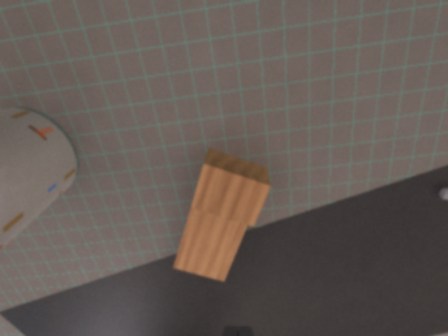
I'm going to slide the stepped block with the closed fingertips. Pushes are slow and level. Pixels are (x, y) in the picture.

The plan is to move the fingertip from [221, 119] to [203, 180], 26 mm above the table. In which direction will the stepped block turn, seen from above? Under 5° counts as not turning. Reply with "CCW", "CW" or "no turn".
CCW
